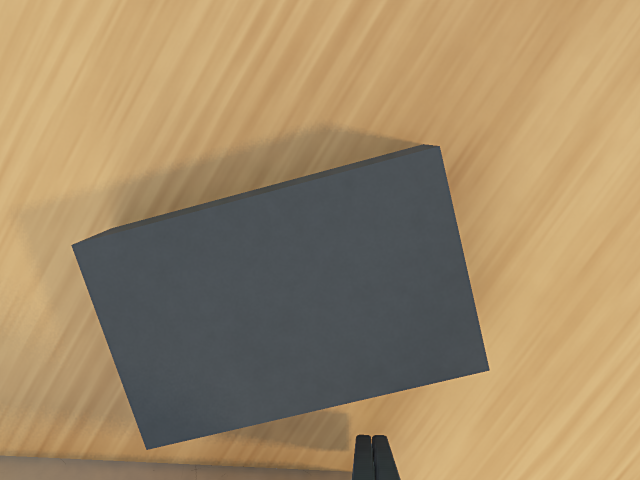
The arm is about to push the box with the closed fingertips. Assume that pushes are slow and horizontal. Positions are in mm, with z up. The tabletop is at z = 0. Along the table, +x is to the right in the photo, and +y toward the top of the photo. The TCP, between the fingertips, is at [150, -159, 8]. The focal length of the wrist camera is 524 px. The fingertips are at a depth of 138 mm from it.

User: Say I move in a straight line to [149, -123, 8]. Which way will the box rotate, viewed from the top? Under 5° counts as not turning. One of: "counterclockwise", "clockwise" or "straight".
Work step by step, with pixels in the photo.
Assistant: The push goes from [371, 454] to [370, 323].
In the photo, it goes mostly up.
The center of mass is at [287, 294].
The push's line passes right of the center of mass.
Pushing up, right of the center of mass, turns it counterclockwise.
Answer: counterclockwise

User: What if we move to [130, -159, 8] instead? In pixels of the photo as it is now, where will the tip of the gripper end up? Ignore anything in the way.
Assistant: [296, 453]
